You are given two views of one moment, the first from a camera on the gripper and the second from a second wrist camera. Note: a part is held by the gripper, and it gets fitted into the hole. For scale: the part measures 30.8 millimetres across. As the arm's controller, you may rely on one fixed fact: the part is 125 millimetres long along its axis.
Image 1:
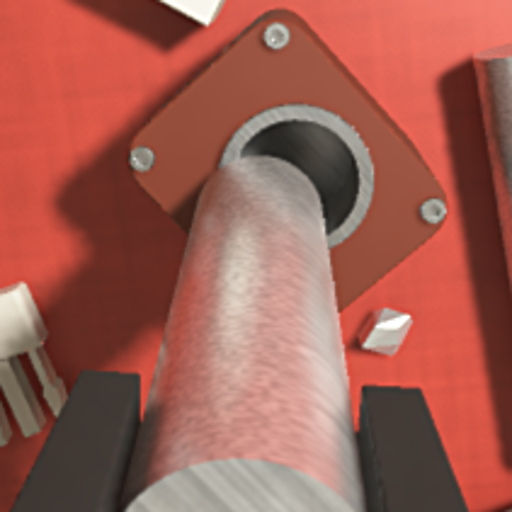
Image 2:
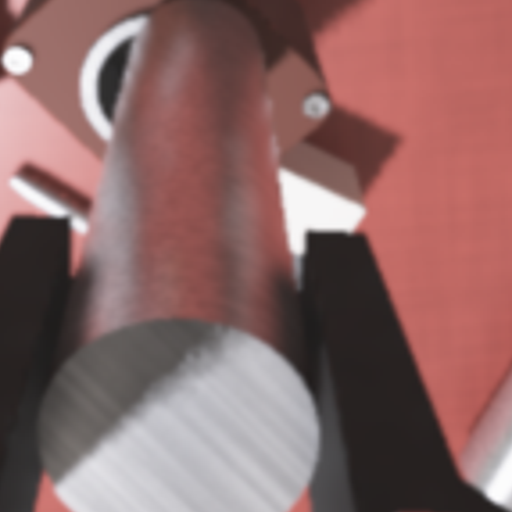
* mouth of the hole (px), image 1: x=295, y=182
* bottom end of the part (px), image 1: x=259, y=216
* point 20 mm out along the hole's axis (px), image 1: x=295, y=203
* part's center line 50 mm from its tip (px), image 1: x=254, y=301
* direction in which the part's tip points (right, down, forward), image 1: [0.02, -0.28, 0.96]
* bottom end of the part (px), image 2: x=196, y=59
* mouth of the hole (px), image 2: x=159, y=89
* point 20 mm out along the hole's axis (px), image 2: x=157, y=128
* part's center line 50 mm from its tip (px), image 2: x=192, y=149
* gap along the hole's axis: 1.1 mm
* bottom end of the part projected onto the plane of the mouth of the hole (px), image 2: x=196, y=57
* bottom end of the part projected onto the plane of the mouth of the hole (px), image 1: x=259, y=215

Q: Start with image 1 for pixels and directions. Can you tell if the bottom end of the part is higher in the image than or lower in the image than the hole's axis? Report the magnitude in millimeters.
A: lower, 8.4 mm

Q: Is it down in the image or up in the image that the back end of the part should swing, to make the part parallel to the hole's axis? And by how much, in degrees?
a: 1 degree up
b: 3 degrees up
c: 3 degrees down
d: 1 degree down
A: b

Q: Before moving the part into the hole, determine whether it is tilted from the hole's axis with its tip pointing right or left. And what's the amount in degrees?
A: left, 1 degree
